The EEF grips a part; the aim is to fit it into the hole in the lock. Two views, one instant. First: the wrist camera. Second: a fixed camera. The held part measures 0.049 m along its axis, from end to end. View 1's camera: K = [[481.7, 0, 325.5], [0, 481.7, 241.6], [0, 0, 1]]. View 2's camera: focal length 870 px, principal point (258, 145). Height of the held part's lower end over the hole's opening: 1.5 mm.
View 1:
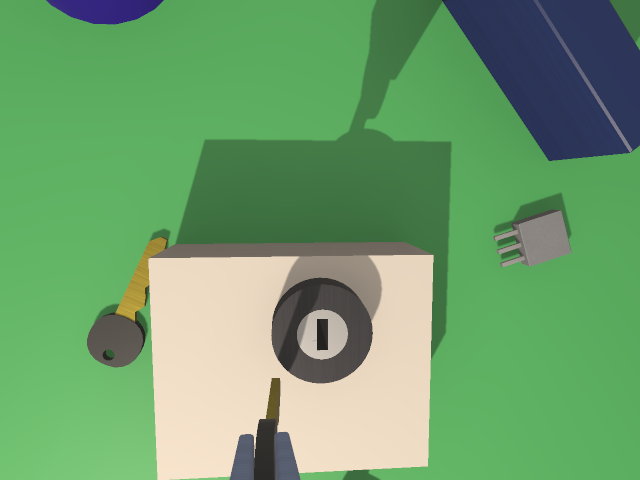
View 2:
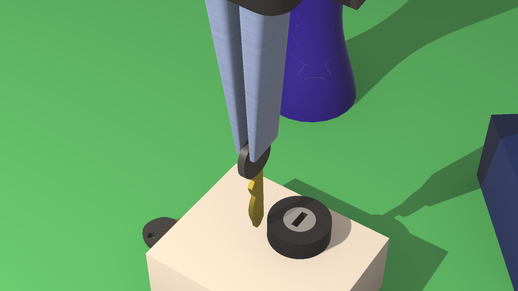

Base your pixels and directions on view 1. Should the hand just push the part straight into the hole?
No. Shift the part 0.0138 m to the right and 0.0129 m toward the viewer. Then push it straight in.
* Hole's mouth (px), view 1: (322, 334)
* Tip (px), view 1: (276, 388)
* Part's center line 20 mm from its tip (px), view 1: (272, 422)
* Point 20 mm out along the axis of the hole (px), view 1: (329, 360)
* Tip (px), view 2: (256, 224)
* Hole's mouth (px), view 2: (299, 219)
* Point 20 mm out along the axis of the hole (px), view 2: (301, 187)
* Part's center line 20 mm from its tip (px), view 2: (255, 191)
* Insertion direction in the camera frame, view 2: [0.00, 0.73, 0.69]
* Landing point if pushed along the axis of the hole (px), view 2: (256, 227)
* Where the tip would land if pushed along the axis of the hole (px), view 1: (276, 385)
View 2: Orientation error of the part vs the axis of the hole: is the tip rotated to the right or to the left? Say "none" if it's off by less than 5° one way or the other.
none
